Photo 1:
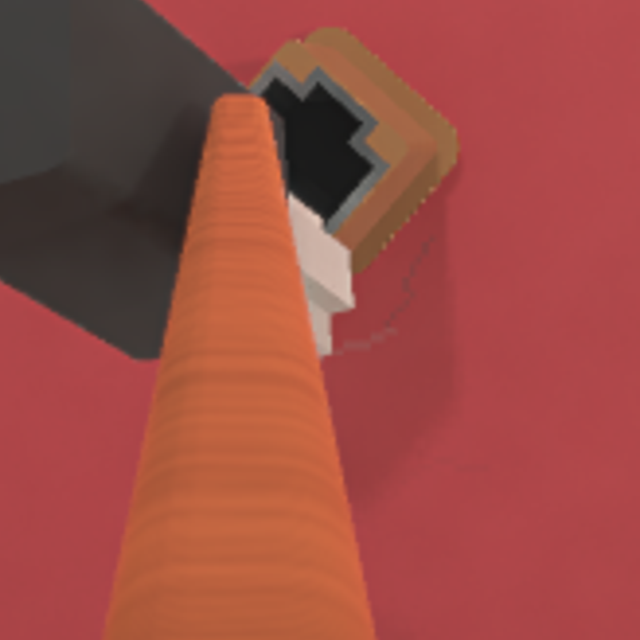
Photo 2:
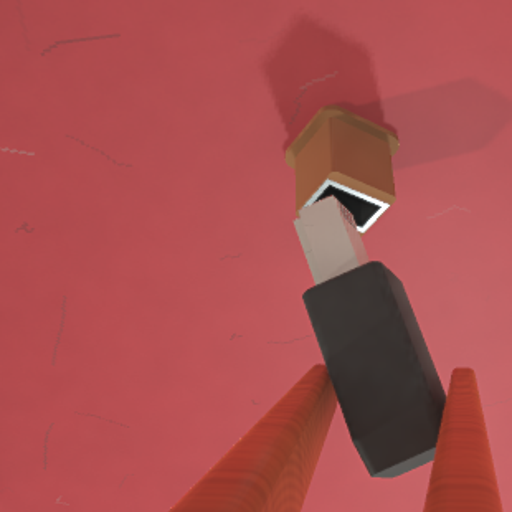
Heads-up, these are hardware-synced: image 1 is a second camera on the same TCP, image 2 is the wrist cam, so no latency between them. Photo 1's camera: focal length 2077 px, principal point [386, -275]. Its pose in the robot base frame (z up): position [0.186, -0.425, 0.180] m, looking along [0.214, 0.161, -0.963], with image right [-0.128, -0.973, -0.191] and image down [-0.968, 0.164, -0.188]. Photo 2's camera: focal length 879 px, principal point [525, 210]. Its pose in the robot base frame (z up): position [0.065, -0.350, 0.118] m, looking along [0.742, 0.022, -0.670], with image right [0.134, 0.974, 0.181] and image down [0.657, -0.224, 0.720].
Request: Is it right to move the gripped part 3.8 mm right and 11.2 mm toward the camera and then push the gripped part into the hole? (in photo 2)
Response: No. That move goes the wrong way. Tilt the gripped part's back end 16° left and 20° toward the camera, pivoting on its tip. Twist it 36° counterclockwise, as seen from its back end. Move the gripped part 3.8 mm right and 11.2 mm away from the camera. Then guide it straight in.

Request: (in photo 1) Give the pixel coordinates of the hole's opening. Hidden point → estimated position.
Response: [299, 151]

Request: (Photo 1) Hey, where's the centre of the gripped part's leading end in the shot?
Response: [292, 295]

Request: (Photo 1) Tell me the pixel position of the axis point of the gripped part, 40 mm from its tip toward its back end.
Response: [42, 116]

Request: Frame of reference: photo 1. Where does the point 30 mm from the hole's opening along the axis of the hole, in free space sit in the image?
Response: [208, 155]

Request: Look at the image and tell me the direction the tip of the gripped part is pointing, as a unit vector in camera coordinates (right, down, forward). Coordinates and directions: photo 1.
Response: [0.40, 0.52, 0.76]

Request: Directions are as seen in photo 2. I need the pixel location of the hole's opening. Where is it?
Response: [346, 206]

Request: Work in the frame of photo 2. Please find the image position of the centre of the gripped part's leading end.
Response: [325, 211]

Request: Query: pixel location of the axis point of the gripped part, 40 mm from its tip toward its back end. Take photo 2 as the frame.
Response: [402, 420]

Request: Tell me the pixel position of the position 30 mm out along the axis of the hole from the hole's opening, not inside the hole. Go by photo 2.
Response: [353, 328]

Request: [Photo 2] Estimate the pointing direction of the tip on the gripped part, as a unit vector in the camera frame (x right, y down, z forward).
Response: [-0.39, -0.87, 0.31]

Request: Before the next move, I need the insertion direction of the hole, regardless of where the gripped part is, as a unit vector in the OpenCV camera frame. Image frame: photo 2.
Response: [-0.18, -0.72, 0.67]

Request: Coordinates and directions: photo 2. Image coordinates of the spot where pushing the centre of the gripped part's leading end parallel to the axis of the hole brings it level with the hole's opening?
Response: [323, 166]

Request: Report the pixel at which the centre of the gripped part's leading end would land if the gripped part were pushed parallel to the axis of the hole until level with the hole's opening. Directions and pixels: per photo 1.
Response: [323, 284]

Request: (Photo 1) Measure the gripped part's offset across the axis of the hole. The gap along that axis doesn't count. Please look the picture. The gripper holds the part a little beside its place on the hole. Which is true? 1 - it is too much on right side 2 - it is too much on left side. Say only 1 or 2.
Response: 1

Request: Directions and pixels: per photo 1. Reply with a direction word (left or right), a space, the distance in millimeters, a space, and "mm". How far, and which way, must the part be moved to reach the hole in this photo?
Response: left 2.4 mm
